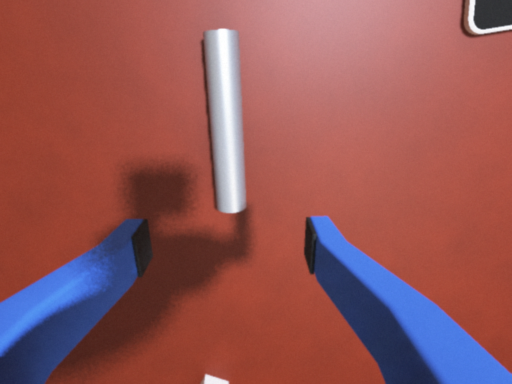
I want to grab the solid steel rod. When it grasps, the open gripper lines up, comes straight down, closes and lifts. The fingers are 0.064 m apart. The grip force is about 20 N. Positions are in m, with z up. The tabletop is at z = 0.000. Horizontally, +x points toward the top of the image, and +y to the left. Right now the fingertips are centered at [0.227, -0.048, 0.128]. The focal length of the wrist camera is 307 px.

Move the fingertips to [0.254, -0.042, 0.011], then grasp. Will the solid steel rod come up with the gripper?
Yes.
